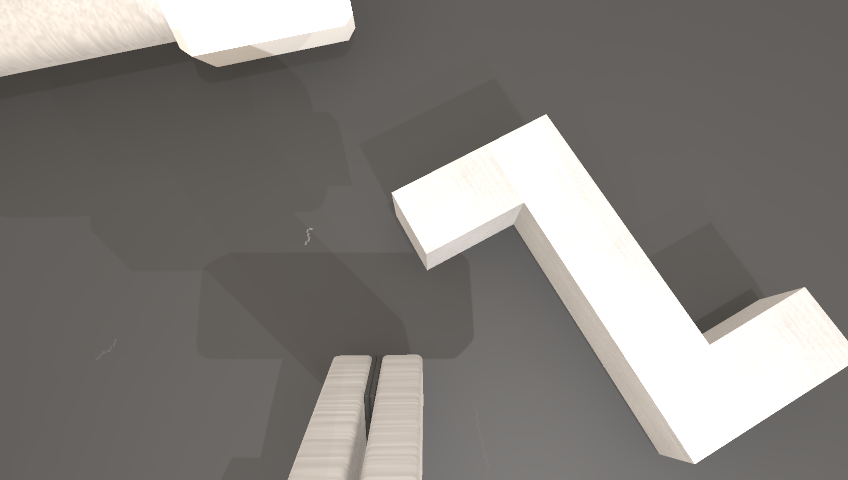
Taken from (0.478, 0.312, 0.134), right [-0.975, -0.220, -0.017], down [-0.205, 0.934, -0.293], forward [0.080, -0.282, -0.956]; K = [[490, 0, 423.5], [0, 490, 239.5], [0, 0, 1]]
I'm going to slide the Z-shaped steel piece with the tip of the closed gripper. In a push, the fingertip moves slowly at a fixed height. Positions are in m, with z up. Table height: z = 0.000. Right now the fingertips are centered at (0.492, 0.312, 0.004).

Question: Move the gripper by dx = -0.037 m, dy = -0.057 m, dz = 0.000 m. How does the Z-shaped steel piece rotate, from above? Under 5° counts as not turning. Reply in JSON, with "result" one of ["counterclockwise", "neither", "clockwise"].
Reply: {"result": "clockwise"}

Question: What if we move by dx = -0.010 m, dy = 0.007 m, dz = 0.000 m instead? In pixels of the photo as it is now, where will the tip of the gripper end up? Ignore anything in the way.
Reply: (409, 418)

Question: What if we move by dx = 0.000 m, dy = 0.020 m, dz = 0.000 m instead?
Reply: (358, 461)

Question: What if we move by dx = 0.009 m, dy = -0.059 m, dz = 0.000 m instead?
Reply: (397, 167)

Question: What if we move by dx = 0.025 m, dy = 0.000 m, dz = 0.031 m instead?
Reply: (239, 347)

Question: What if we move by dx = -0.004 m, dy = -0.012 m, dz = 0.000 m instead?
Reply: (406, 335)
